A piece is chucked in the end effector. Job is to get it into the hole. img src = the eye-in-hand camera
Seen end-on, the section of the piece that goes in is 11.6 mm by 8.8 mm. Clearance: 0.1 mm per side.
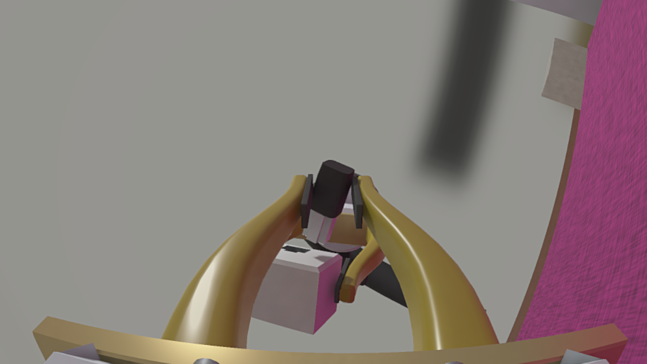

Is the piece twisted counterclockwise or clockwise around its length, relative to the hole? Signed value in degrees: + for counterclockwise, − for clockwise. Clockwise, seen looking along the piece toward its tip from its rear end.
-1
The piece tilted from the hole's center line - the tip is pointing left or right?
left
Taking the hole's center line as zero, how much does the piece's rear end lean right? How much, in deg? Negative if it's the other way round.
11
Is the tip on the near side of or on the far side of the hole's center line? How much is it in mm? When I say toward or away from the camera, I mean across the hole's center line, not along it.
3.2 mm to the near side
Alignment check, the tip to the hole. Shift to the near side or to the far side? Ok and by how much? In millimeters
3.2 mm to the far side
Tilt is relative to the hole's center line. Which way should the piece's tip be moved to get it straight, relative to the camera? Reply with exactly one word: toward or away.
toward
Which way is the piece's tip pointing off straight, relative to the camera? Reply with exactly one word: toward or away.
away
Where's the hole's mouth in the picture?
[295, 249]
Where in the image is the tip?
[315, 237]
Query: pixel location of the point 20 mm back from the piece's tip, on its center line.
[327, 200]
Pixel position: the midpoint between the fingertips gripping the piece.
[332, 183]
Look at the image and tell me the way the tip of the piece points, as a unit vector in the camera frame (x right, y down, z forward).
[-0.28, 0.90, 0.34]
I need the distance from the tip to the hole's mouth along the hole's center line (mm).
7.4
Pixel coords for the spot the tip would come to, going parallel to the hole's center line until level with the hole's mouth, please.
[314, 252]
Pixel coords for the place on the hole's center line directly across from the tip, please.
[296, 234]
